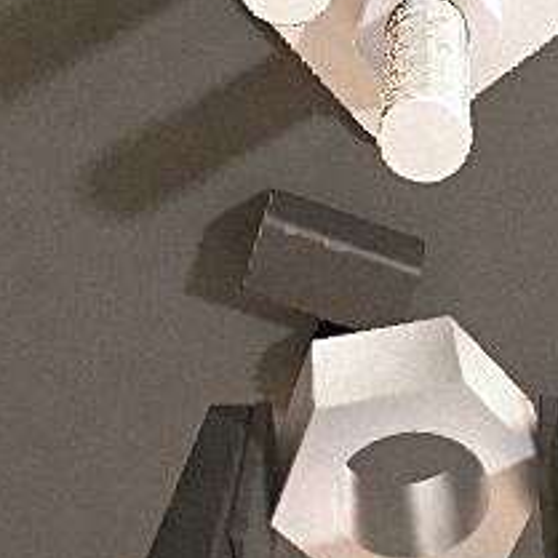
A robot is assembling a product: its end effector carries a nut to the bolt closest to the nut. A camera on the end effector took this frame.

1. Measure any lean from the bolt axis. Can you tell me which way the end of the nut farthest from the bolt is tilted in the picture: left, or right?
Right
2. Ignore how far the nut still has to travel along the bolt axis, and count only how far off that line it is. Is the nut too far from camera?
No
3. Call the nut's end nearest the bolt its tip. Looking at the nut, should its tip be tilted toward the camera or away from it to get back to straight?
toward
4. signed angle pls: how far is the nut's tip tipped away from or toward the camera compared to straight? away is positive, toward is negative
+3.6°
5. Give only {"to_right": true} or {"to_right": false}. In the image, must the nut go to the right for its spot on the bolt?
{"to_right": true}
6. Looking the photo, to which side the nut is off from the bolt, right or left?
Left
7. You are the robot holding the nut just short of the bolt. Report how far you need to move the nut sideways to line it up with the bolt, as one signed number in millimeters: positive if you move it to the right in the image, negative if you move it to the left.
+2 mm
